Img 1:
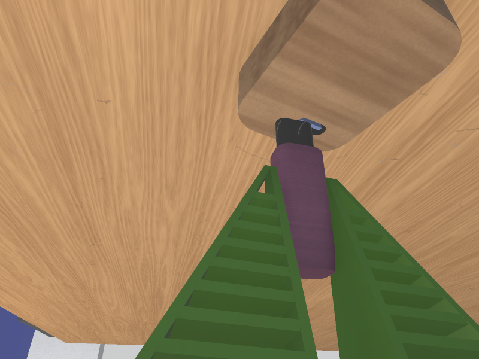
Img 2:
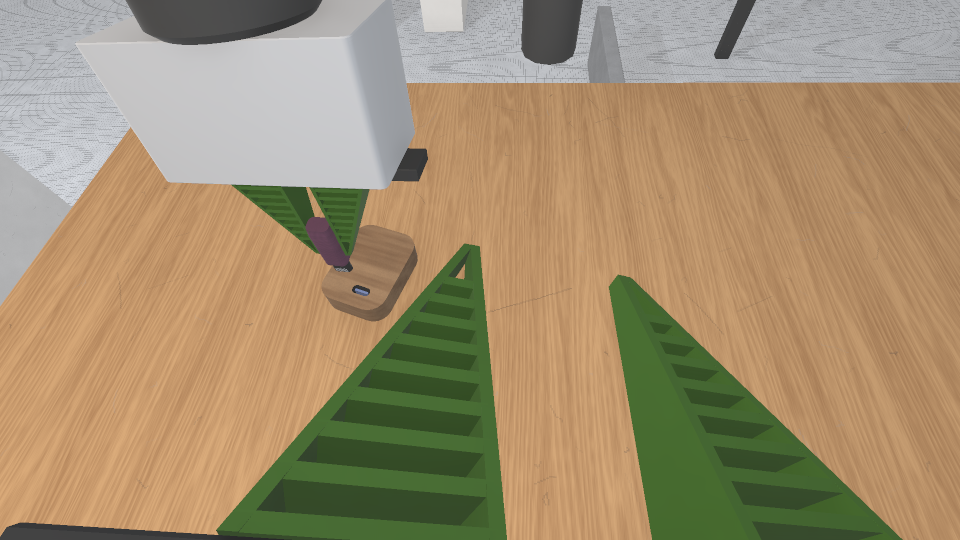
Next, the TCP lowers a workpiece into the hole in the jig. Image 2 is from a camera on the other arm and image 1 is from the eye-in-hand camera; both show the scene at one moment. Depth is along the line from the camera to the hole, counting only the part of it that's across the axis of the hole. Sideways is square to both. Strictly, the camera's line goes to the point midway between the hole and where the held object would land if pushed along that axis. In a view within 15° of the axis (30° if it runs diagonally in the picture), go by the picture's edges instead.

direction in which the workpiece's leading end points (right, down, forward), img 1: [0.01, -0.86, 0.50]
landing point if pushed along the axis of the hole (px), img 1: [291, 102]

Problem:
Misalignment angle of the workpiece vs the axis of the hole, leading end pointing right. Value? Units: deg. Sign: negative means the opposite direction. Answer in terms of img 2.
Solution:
1
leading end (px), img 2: [344, 268]
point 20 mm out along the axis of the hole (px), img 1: [317, 179]
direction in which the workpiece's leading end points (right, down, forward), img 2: [0.05, 0.51, 0.86]
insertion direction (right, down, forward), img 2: [0.05, 0.54, 0.84]
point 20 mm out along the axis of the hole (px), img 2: [351, 272]
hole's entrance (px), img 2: [361, 290]

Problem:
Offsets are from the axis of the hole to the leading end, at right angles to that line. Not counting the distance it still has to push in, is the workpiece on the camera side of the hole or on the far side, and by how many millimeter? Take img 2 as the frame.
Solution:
On the far side, 13 mm.
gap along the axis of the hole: 9 mm
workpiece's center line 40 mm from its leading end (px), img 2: [319, 227]
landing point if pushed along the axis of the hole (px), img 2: [348, 276]

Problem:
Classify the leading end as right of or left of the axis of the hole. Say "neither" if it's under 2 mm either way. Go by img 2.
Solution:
left

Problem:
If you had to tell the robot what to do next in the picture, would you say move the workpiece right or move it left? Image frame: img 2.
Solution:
I'd say move it right.

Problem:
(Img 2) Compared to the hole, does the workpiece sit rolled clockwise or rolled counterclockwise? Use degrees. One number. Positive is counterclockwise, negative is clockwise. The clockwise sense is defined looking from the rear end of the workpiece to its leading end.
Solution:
14

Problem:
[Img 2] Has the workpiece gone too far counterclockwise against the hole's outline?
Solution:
Yes
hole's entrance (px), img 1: [310, 127]
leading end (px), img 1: [293, 124]

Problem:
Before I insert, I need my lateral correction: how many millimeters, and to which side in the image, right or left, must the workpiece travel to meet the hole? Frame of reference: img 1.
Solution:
5 mm, right
